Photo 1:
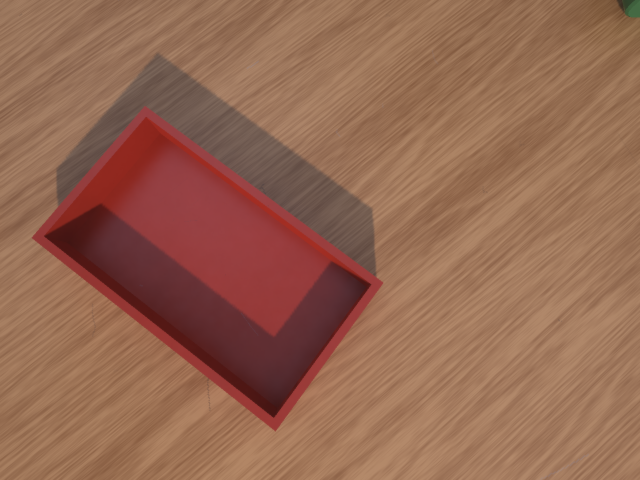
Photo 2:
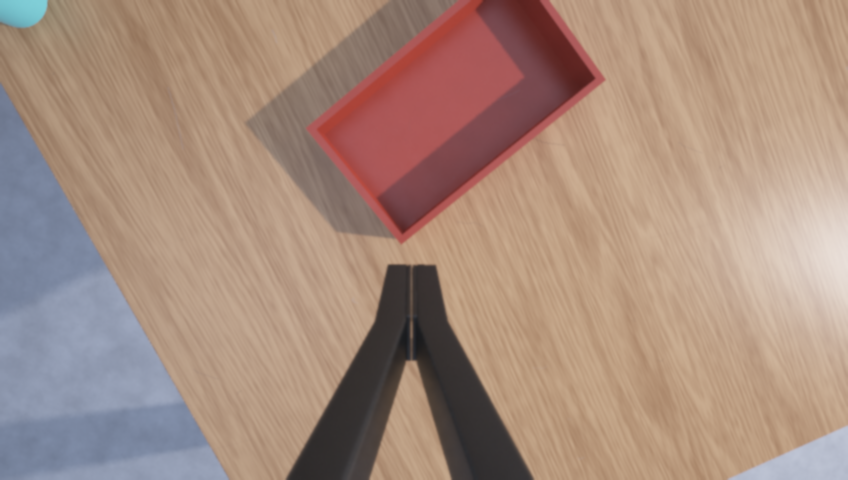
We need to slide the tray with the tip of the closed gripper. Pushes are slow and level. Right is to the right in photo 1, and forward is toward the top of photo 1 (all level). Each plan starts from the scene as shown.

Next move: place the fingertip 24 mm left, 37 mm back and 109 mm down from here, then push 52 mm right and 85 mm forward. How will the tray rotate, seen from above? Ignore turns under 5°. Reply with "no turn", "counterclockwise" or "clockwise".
clockwise

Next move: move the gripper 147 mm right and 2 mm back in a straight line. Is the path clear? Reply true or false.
true

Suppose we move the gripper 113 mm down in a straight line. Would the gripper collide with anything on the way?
Yes

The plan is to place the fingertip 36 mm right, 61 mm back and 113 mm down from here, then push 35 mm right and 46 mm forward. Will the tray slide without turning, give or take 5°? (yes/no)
yes

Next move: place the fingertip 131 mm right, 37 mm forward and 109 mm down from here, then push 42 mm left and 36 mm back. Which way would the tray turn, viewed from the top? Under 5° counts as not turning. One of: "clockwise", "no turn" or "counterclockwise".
no turn

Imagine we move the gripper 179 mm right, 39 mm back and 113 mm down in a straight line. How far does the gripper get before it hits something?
About 173 mm

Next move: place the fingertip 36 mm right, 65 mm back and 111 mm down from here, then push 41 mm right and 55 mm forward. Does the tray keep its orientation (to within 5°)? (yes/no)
yes

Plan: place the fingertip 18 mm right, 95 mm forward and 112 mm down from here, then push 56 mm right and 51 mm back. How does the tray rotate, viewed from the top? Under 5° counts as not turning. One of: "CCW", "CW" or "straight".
CW

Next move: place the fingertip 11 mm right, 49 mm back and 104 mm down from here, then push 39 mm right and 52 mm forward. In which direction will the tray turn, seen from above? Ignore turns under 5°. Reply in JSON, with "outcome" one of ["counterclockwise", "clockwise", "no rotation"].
{"outcome": "clockwise"}

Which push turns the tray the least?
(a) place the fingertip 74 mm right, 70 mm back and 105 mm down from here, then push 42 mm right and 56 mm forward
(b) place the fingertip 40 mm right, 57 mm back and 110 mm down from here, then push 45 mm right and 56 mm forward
(b)

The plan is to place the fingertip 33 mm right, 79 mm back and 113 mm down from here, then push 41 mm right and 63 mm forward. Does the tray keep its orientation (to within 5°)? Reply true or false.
true

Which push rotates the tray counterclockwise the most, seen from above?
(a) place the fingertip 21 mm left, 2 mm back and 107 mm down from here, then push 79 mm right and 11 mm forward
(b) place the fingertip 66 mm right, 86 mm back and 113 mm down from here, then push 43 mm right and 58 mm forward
(b)
